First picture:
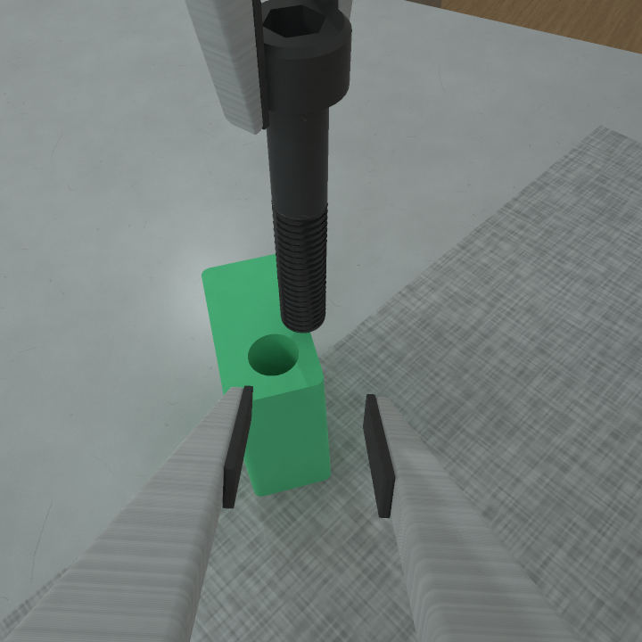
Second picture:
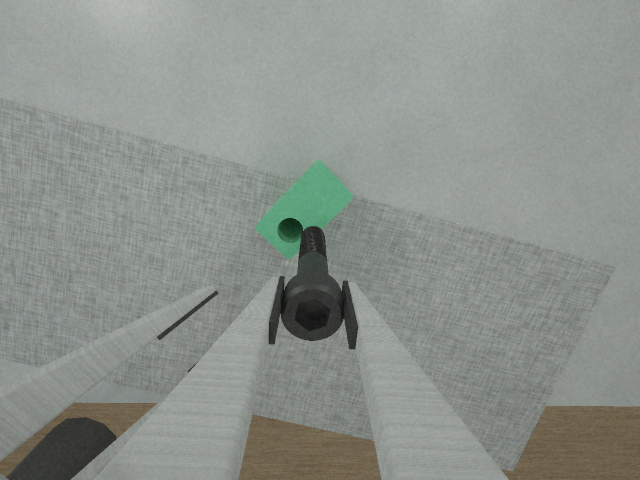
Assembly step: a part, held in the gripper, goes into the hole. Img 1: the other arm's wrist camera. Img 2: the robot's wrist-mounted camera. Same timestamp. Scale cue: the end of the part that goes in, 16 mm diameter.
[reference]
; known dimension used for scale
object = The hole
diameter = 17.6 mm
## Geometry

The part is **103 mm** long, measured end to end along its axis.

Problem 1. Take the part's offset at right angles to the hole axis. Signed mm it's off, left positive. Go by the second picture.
-15.5 mm
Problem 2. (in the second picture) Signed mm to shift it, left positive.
15.5 mm
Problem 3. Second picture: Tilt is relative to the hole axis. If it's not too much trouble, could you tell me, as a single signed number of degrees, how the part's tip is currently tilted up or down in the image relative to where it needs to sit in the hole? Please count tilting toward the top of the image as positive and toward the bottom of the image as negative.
+3°
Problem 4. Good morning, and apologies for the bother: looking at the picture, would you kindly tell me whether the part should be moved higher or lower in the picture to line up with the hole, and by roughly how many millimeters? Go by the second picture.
Higher, by 2.9 mm
